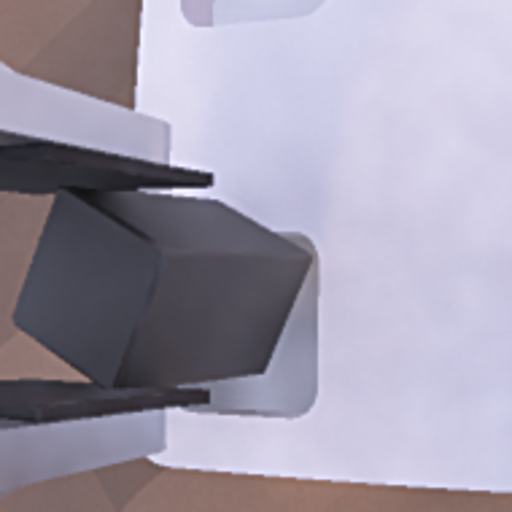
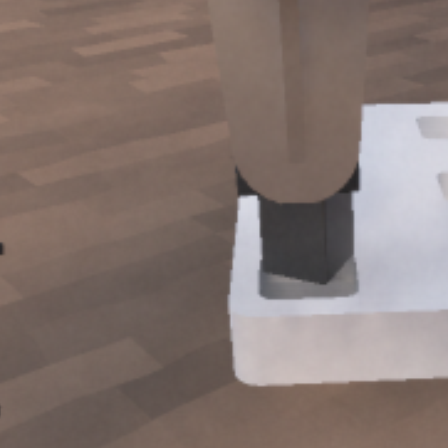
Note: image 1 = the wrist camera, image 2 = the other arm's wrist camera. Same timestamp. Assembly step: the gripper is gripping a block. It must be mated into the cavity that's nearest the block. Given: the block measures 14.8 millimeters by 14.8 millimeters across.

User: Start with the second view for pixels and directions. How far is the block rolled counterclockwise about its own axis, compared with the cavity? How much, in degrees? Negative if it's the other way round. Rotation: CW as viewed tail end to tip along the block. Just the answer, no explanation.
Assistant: -26
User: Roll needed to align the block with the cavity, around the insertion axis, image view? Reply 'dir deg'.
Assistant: ccw 26
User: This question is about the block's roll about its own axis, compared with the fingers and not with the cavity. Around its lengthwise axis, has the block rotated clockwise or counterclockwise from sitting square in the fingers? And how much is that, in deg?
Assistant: clockwise, 26 degrees
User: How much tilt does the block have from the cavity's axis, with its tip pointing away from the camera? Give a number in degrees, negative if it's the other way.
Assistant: 1
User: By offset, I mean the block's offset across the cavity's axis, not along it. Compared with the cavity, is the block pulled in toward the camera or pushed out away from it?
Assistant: Pushed out
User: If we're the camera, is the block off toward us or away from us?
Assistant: away from us
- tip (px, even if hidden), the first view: [239, 286]
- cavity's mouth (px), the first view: [239, 323]
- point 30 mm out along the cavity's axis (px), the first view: [65, 325]
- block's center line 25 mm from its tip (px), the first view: [99, 287]
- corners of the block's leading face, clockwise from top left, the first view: [217, 202], [311, 257], [263, 371], [172, 313]
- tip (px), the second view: [308, 263]
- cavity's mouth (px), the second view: [308, 274]
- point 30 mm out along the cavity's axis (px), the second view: [303, 135]
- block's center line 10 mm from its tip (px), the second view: [307, 220]
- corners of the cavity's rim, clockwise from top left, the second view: [260, 254], [354, 250], [360, 296], [257, 300]
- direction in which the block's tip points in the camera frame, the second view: [-0.01, 0.84, 0.54]
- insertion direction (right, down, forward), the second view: [0.00, 0.86, 0.52]
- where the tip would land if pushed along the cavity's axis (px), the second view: [309, 265]
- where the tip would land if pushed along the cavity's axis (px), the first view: [241, 286]
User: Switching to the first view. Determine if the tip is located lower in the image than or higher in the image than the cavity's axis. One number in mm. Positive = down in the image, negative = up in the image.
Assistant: -4.1
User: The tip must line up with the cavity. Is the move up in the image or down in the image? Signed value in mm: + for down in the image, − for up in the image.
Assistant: 4.1
